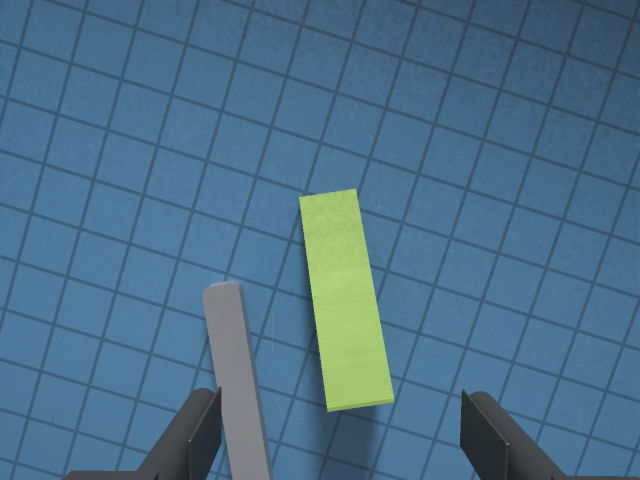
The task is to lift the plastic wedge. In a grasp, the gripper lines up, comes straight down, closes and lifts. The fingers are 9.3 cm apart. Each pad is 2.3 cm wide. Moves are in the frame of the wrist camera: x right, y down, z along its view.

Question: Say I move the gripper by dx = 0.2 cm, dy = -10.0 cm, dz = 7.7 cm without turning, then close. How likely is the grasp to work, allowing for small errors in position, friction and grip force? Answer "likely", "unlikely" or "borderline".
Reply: borderline

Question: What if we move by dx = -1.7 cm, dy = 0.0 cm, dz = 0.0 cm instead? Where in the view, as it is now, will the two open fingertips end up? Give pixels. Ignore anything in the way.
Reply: (176, 414) and (416, 417)

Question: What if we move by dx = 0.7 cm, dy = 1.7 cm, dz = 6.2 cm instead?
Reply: (261, 397) and (434, 399)
